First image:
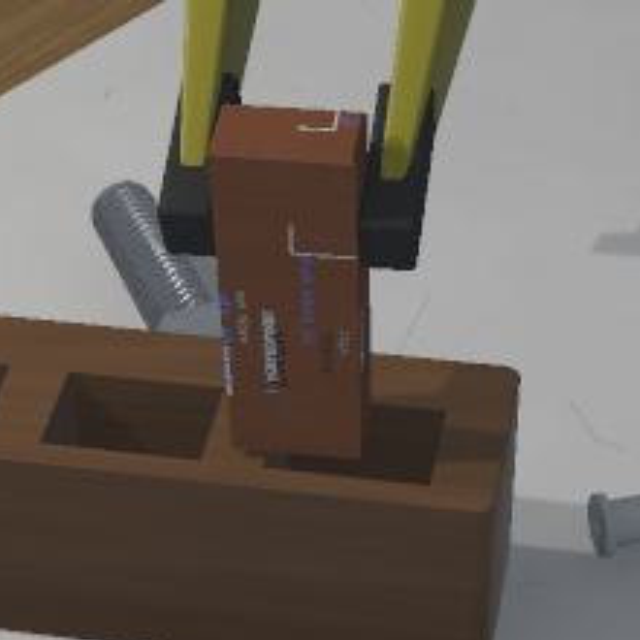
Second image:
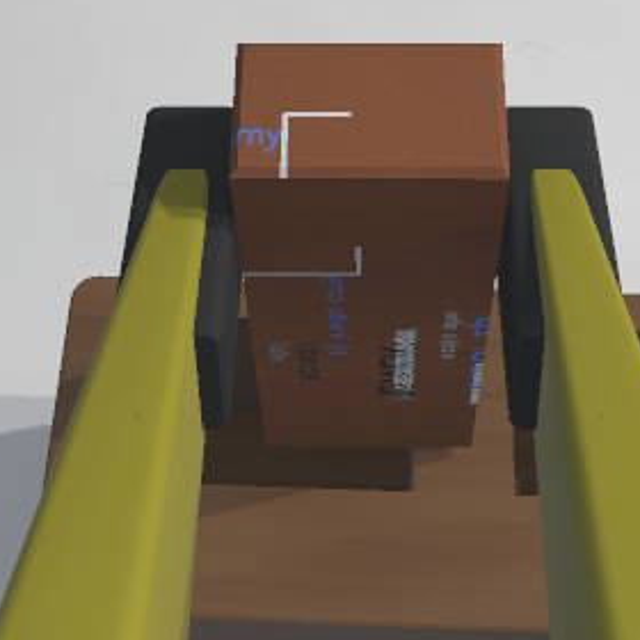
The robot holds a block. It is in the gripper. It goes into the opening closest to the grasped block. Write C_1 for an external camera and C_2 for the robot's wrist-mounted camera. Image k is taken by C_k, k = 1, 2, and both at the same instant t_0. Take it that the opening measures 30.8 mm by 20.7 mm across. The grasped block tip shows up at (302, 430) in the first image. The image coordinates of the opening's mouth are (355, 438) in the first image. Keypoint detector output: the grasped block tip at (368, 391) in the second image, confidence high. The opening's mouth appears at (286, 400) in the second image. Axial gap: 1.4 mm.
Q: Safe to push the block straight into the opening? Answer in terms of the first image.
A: No. Twist the block 2 deg clockwise, as seen from its tail end. Move the block 9.8 mm right. Then guide it straight in.

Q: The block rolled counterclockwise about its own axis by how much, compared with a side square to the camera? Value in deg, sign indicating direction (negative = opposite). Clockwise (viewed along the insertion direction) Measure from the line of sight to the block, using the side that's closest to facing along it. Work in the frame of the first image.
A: -11

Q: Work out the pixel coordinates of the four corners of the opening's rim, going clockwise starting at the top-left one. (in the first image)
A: (285, 394), (446, 410), (429, 485), (262, 467)

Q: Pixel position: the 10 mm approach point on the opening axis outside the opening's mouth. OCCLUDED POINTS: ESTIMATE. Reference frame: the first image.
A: (355, 397)

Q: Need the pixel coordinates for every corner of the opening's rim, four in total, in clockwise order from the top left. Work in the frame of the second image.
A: (167, 314), (416, 323), (413, 492), (149, 482)

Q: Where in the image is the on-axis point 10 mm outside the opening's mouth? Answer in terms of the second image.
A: (283, 370)

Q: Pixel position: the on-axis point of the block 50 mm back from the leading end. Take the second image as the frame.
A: (369, 189)

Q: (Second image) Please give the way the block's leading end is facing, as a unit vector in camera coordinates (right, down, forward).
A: [0.00, 0.59, 0.81]

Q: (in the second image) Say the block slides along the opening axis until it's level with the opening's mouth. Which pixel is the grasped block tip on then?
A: (368, 395)

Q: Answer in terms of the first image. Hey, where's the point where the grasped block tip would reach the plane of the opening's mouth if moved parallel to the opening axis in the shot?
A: (302, 436)

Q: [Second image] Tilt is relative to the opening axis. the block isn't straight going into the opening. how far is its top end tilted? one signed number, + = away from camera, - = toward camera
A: +2°
